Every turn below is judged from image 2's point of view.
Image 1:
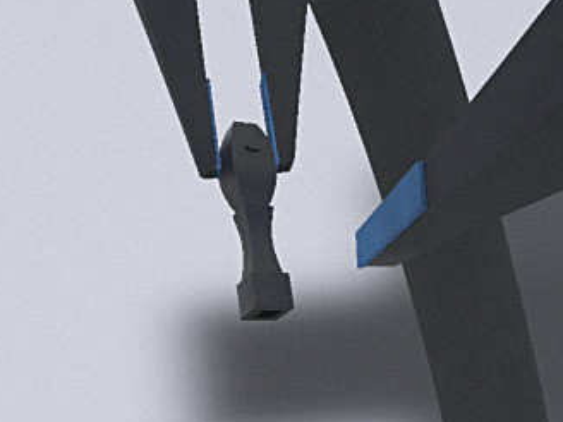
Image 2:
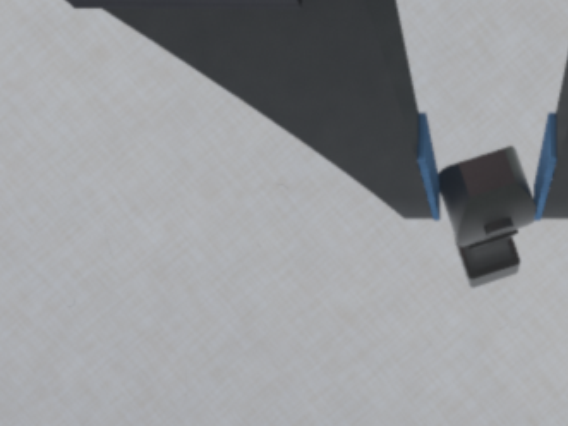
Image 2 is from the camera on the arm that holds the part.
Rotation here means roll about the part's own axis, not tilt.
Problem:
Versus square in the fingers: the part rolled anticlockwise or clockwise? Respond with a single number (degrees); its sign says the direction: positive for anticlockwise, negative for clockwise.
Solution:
19
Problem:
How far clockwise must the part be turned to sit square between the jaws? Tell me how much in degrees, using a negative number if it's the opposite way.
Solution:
19
